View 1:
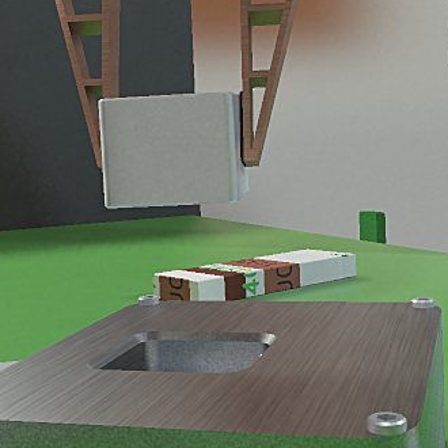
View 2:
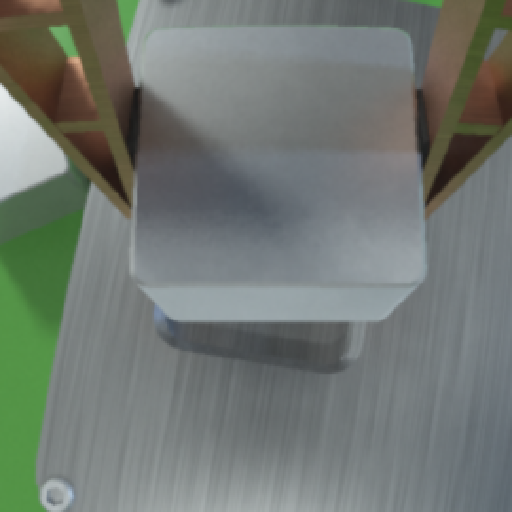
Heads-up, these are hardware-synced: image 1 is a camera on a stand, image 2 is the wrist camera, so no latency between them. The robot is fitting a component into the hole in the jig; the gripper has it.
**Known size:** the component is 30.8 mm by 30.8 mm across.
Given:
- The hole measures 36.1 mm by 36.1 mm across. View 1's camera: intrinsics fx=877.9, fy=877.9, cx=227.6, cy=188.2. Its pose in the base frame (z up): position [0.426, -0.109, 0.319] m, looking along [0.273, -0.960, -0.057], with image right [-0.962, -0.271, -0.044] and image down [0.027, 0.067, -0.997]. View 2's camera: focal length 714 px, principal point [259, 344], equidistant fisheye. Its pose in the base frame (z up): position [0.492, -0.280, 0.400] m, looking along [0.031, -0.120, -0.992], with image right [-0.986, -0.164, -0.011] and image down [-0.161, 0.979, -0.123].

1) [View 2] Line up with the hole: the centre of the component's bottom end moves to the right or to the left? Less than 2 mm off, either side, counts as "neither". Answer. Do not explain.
neither
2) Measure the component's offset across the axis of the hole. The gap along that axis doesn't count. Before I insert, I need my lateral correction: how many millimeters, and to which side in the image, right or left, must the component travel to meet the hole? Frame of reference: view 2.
1.0 mm, left
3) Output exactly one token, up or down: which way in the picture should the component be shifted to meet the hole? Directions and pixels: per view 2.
up
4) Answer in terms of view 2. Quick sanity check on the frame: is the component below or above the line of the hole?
Below
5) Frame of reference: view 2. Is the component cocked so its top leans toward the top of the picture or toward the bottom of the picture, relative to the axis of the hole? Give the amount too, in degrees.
1° down
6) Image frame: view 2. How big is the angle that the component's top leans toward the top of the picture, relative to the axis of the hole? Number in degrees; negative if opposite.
-1
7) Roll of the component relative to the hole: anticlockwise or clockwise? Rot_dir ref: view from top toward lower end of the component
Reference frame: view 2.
Anticlockwise
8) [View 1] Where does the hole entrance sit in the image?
[185, 349]
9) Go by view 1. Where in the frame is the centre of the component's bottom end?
[181, 199]
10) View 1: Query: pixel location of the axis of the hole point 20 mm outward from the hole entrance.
[182, 270]
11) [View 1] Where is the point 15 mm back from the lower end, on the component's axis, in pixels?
[177, 138]
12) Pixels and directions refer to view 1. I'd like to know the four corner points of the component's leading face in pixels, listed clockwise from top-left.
[105, 208], [134, 197], [247, 192], [235, 202]
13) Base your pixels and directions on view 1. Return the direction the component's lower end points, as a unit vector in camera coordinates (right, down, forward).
[0.05, 1.00, 0.07]
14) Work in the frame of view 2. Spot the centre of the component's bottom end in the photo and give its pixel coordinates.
[277, 212]
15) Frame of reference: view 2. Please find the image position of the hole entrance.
[269, 258]
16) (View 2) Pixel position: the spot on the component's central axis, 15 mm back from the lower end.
[277, 176]
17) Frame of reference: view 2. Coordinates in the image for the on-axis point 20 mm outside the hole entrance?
[269, 229]
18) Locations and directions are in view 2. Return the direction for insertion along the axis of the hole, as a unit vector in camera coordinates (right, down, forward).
[0.01, 0.12, 0.99]
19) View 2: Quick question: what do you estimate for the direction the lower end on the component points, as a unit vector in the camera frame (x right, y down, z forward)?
[0.02, 0.11, 0.99]
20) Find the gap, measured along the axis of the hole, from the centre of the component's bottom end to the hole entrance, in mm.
37.5
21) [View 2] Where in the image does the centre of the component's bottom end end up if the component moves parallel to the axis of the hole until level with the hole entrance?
[274, 272]
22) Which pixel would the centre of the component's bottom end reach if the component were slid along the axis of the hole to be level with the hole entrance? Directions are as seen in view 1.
[188, 352]
